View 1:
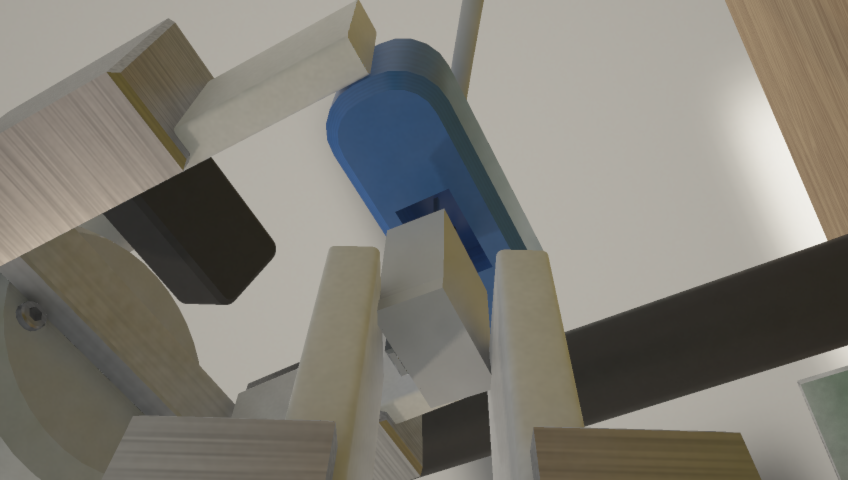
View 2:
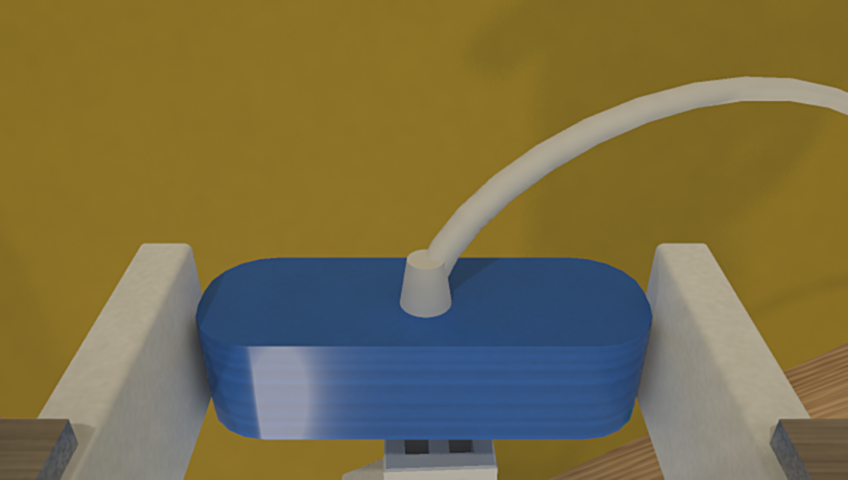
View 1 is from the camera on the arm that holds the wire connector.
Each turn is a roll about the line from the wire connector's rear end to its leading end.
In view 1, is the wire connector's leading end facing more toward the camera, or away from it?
away
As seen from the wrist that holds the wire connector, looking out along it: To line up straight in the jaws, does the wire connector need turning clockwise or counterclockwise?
clockwise
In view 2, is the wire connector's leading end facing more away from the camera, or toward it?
toward
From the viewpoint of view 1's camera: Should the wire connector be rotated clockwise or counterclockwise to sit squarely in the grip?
clockwise
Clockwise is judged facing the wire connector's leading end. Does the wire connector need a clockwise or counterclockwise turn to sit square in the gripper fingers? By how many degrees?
25 deg counterclockwise
